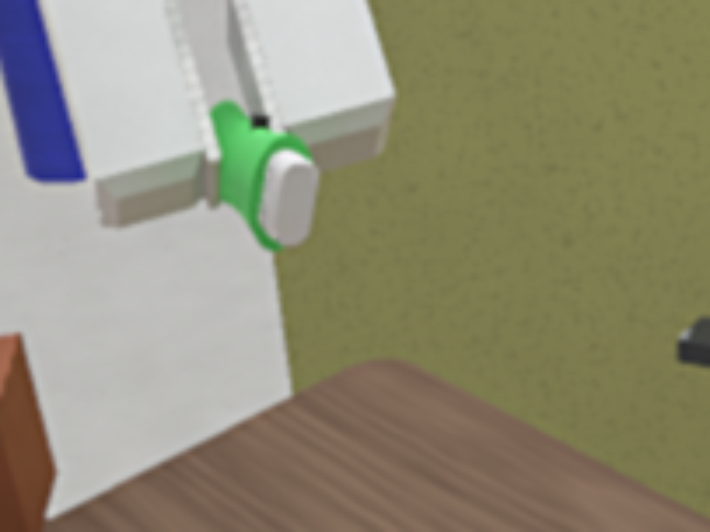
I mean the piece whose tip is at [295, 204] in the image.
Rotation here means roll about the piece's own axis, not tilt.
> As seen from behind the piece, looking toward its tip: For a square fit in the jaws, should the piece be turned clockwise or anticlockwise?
Clockwise
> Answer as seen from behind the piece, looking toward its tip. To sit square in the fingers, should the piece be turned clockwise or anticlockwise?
Clockwise
